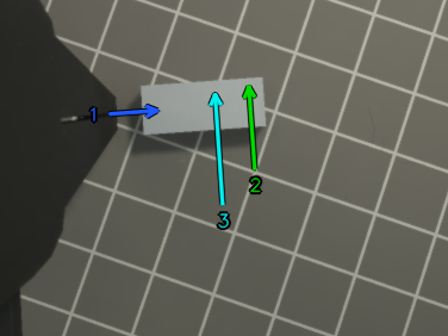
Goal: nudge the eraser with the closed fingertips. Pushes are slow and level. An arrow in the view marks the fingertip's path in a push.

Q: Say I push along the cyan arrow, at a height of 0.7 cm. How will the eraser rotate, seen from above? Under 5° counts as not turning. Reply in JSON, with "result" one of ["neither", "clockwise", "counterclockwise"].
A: {"result": "counterclockwise"}

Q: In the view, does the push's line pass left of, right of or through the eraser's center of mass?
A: Right of it

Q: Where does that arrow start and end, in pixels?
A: From (222, 203) to (215, 94)
